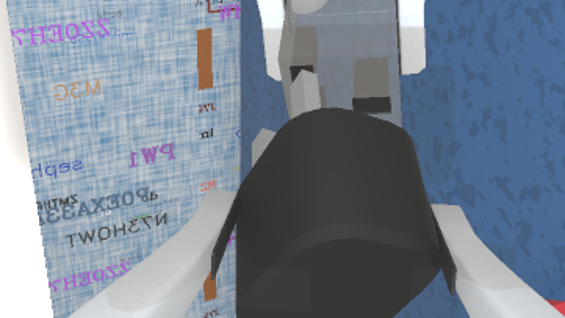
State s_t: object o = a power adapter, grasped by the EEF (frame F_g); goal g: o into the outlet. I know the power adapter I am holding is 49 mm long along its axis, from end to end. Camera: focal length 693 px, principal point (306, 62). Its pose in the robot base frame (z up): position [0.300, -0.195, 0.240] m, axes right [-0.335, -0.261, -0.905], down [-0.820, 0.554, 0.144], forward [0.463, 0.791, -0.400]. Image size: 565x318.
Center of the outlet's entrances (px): (343, 107)
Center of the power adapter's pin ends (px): (316, 119)
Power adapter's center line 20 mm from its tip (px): (323, 182)
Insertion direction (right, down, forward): [0.07, -0.65, 0.76]
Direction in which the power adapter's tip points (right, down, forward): [-0.07, -0.67, 0.74]
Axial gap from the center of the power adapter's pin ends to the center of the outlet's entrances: 10 mm
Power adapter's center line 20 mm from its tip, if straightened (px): (311, 180)
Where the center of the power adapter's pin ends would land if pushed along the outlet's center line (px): (318, 92)

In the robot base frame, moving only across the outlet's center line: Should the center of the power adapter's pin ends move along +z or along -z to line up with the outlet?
-z

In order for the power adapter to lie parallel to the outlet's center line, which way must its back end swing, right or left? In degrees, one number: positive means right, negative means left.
-8

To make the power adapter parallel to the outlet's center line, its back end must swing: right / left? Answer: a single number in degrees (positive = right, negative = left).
-8

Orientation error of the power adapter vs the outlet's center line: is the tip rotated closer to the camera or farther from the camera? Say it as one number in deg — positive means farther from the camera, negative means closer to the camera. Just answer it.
-2

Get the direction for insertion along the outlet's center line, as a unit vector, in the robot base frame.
[0.86, 0.22, -0.46]

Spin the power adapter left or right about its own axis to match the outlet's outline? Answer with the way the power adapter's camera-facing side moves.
Left

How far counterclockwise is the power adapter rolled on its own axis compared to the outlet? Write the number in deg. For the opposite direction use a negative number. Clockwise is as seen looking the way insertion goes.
-35

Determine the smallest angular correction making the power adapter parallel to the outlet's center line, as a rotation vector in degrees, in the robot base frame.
[-2, 8, 0]

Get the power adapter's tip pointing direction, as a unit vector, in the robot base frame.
[0.92, 0.23, -0.33]

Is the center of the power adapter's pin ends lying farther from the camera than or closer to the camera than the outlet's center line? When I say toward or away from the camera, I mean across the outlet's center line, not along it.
Closer
